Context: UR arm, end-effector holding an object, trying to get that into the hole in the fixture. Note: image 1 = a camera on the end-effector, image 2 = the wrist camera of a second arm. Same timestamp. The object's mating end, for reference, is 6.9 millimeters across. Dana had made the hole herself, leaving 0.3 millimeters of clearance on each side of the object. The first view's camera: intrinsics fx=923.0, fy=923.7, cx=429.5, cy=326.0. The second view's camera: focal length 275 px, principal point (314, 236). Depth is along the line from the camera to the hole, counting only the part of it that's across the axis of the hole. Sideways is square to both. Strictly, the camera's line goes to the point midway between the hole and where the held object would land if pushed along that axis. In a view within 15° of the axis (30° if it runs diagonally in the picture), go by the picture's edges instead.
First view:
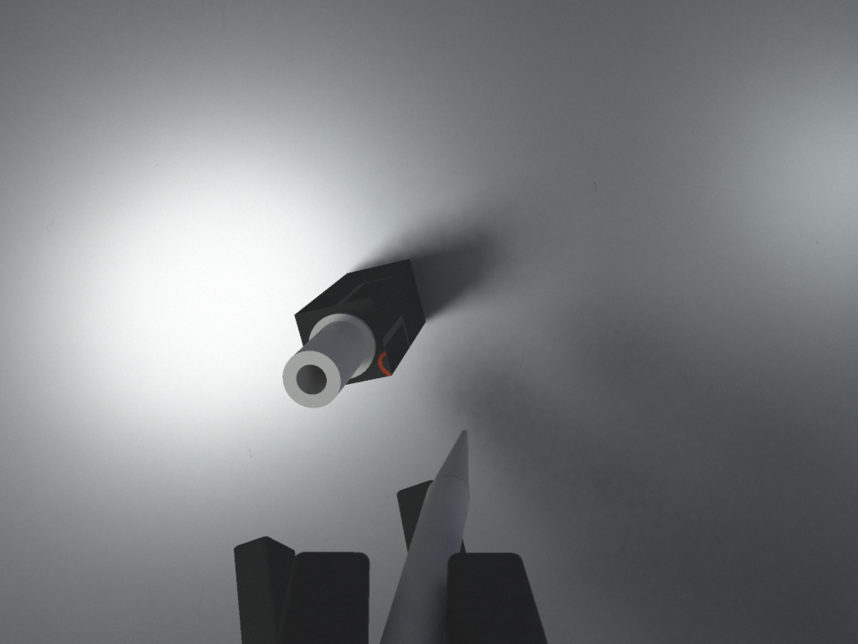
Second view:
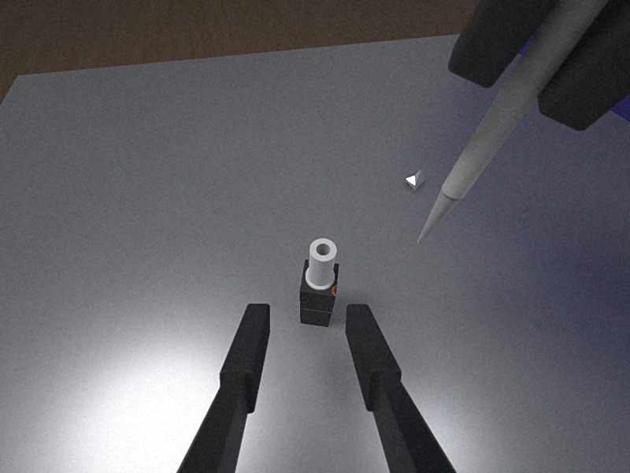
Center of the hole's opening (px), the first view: (311, 379)
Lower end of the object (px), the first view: (464, 433)
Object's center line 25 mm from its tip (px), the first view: (451, 483)
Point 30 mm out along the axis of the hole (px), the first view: (273, 421)
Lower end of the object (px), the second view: (418, 242)
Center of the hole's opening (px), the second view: (323, 249)
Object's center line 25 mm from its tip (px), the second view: (445, 202)
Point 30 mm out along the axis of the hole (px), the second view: (327, 213)
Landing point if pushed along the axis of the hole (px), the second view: (397, 276)
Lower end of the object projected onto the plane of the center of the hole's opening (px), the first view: (478, 387)
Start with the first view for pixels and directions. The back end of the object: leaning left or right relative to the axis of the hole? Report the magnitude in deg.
1° right
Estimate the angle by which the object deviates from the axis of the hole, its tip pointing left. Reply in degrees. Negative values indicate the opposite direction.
+1
